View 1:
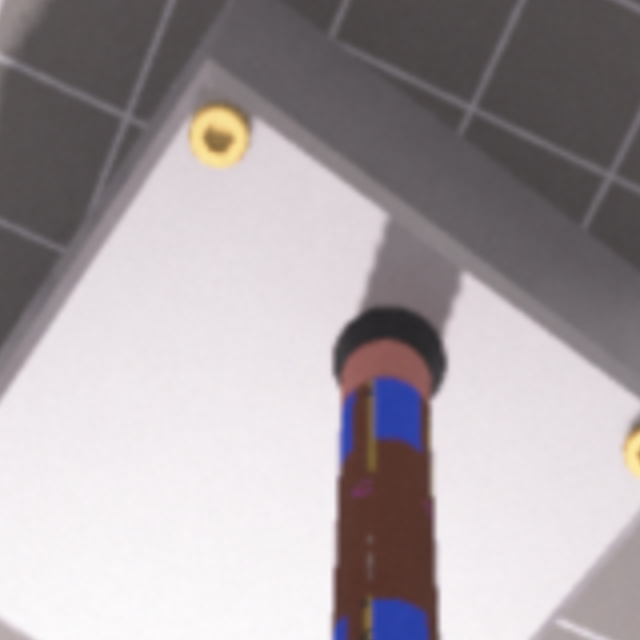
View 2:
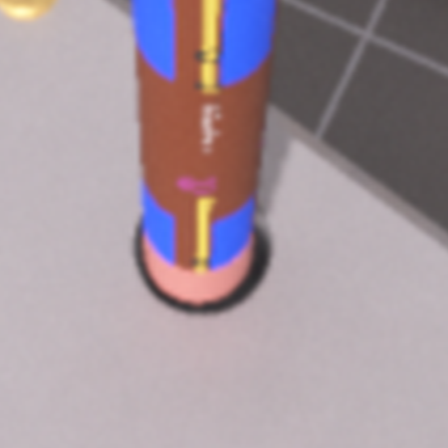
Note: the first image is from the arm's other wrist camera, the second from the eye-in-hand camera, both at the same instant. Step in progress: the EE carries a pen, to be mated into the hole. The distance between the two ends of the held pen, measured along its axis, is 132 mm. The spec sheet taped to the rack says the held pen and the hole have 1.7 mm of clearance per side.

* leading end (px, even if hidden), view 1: (385, 380)
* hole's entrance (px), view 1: (389, 362)
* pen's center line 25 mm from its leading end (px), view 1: (385, 462)
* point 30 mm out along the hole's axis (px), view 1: (376, 461)
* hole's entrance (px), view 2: (203, 245)
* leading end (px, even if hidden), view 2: (198, 249)
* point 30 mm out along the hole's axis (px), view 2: (189, 165)
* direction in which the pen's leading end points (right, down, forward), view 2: [-0.02, 0.44, 0.90]
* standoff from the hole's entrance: 2.9 mm
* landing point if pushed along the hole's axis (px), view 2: (199, 256)
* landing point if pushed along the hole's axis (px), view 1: (386, 371)
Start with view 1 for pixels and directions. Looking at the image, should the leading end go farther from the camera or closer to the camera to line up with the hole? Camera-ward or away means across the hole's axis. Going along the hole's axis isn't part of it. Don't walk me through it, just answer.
closer
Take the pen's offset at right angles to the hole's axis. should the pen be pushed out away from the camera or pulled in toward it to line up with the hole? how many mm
pulled in toward the camera, 1.2 mm
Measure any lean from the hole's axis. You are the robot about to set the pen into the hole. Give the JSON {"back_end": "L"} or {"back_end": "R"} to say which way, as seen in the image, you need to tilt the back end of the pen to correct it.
{"back_end": "L"}
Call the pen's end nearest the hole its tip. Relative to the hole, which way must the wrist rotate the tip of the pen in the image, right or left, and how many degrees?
Right, 3 degrees
